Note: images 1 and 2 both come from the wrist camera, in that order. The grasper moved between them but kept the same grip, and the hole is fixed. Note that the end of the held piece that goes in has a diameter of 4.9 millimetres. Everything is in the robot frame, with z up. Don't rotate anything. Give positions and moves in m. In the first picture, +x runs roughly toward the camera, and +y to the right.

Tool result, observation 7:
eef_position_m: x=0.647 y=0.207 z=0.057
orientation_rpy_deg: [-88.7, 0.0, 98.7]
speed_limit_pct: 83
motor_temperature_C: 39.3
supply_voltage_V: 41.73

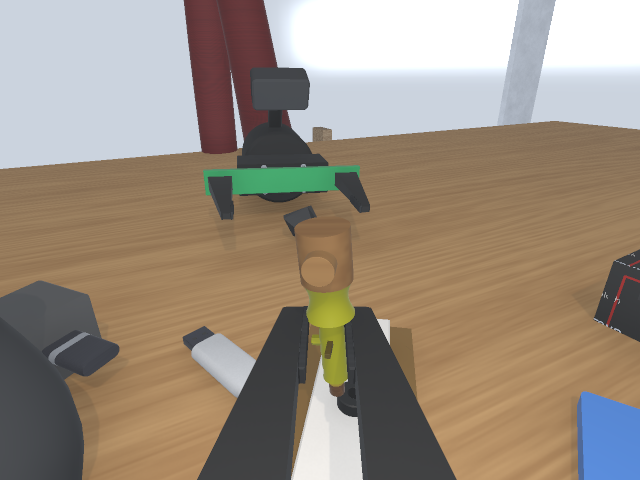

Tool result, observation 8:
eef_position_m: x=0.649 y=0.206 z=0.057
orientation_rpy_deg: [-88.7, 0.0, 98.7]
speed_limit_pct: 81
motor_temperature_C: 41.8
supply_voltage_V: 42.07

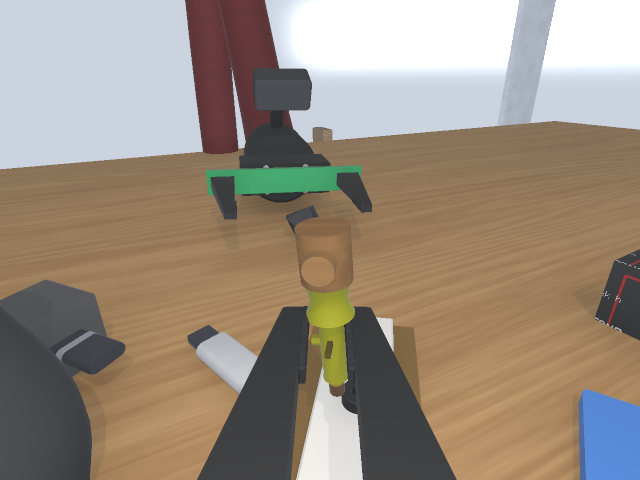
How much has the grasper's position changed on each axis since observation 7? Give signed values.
x=0.002 y=-0.001 z=0.000
